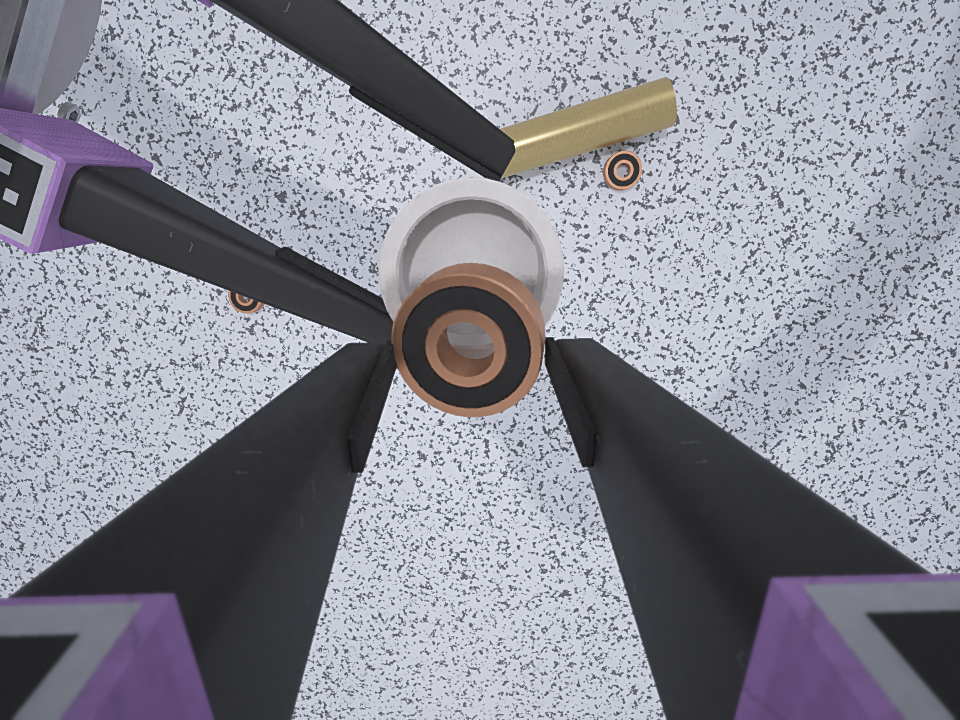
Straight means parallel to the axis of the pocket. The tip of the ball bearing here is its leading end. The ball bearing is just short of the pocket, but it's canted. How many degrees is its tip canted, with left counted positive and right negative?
-12°
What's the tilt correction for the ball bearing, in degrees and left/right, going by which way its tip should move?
12° left
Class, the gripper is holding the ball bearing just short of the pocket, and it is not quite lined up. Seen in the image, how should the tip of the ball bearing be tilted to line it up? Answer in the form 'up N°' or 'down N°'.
down 4°
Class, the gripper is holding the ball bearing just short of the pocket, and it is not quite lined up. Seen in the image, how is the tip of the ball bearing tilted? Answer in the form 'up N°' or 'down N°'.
up 4°
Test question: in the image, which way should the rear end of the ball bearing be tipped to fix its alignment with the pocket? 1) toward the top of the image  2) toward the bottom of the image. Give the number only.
1
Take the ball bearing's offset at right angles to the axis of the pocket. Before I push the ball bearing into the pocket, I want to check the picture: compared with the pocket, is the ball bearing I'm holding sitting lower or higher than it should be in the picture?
lower
